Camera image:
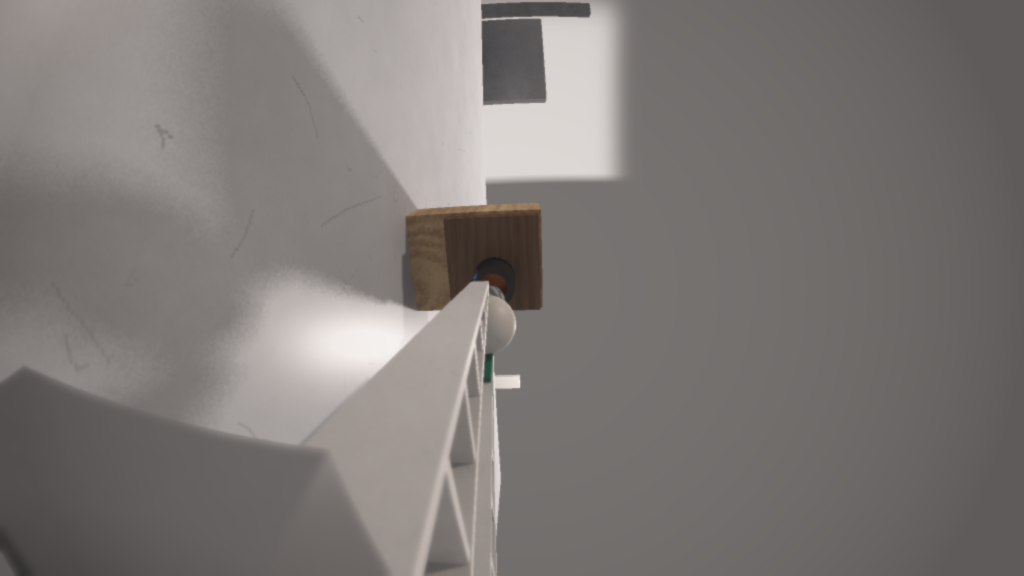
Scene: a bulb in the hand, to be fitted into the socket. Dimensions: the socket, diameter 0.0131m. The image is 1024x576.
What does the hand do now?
It's lined up and straight, so guide it straight in.
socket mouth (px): [492, 287]
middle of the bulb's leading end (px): [490, 298]
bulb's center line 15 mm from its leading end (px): [488, 312]
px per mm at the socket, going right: 2.3
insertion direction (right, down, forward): [0.01, -0.35, 0.94]
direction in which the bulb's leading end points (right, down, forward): [0.00, -0.33, 0.94]
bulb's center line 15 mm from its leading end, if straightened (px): [487, 313]
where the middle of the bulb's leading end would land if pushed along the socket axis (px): [492, 287]
